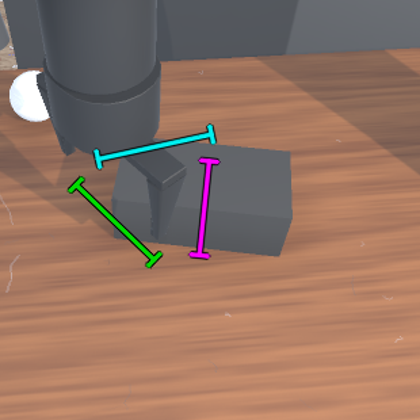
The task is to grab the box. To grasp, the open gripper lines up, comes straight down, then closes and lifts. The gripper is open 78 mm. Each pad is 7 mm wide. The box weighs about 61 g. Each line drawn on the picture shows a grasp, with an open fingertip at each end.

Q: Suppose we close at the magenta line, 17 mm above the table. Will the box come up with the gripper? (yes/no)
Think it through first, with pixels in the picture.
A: Open fingertips: (199, 255) and (209, 161)
Way in: clear.
The fingers overlap it by 24 mm from their tips.
Width at the pads: 54 mm
Once gripped, the pads press on it head-on.
Weight: about 61 g
Center of mass: (201, 195), 3 mm horizontally from the middle of where it's gripped
The pads can hold that.
Answer: yes
